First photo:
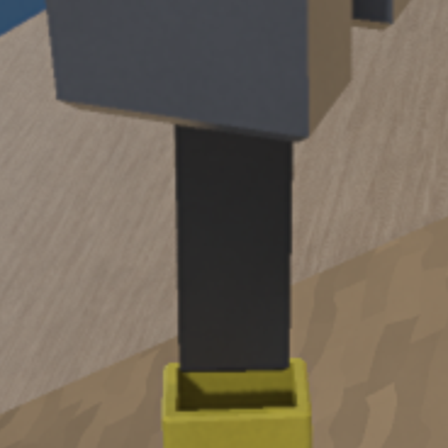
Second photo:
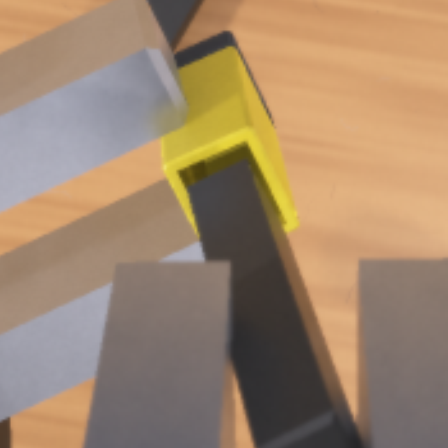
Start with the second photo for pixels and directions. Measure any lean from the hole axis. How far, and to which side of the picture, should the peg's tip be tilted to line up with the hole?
3° to the right
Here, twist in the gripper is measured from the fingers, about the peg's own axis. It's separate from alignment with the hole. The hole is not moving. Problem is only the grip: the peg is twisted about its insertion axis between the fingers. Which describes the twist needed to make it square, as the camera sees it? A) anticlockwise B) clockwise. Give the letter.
B
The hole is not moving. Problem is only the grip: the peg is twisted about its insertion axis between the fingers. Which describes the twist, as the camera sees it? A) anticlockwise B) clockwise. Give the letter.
A
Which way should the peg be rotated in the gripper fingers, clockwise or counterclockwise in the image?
Clockwise
